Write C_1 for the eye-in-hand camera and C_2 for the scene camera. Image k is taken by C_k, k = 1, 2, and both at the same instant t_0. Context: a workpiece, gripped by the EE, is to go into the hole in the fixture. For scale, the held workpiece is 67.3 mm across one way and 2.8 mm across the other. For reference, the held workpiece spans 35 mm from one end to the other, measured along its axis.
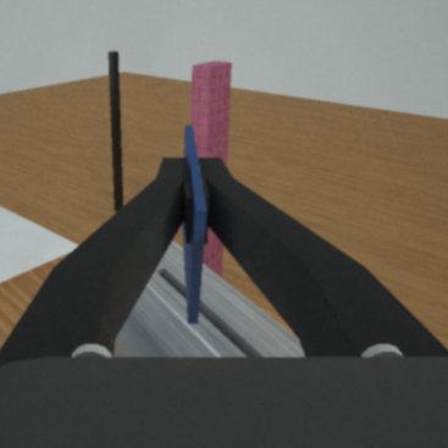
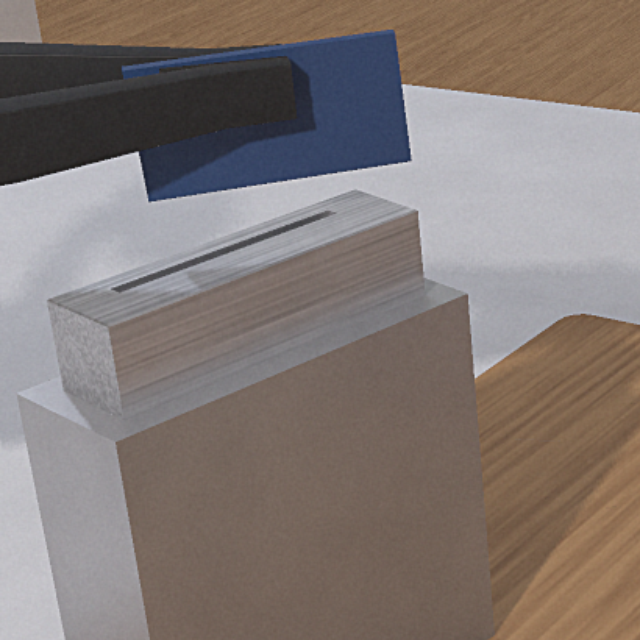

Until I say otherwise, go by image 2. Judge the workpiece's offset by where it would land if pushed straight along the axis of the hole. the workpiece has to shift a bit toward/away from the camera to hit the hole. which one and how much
toward, 9.3 mm
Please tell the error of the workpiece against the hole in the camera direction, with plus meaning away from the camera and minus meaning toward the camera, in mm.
+9.3 mm
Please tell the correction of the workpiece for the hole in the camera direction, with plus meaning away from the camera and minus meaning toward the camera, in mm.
-9.3 mm
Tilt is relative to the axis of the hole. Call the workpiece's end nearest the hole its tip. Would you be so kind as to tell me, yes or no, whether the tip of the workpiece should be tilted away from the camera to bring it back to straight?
No
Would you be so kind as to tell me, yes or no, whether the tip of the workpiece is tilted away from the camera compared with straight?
Yes
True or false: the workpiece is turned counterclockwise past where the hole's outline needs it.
False
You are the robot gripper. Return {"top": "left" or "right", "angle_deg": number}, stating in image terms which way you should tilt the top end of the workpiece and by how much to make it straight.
{"top": "right", "angle_deg": 2}
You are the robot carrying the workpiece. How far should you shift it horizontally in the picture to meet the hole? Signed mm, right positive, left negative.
-15.5 mm
